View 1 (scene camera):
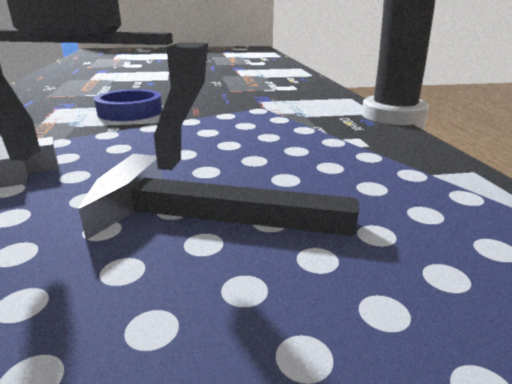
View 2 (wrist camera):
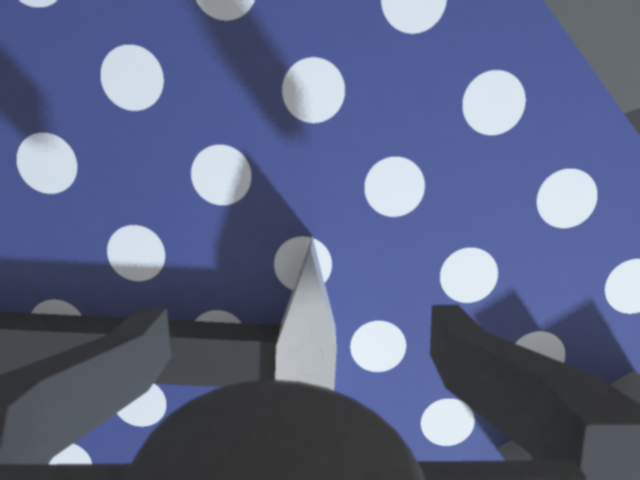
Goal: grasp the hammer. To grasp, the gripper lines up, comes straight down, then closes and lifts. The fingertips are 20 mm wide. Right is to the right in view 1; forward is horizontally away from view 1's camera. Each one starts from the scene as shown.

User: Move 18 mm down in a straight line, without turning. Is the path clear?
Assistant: Yes.

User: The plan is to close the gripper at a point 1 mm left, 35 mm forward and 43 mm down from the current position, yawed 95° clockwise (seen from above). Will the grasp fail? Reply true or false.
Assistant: true

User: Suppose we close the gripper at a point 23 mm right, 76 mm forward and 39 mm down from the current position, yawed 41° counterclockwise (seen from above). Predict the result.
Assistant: It slips out as the fingers close.

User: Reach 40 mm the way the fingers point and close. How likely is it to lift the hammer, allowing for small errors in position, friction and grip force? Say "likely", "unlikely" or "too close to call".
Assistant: too close to call

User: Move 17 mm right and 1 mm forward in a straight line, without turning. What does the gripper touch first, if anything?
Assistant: Nothing

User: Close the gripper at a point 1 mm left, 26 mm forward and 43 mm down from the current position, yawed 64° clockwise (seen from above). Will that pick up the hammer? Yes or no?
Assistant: Yes
